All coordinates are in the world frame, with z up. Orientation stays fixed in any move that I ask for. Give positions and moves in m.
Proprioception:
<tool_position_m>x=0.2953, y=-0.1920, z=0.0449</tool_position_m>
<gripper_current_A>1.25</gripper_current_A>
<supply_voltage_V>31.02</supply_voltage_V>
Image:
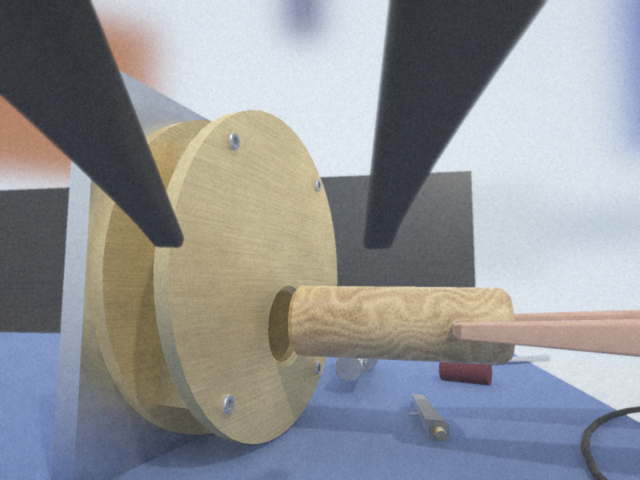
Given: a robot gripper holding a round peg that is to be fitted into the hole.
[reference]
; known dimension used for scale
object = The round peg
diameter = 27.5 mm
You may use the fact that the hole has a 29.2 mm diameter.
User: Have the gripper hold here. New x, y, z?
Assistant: x=0.2953, y=-0.1920, z=0.0449
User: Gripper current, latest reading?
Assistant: 1.25 A
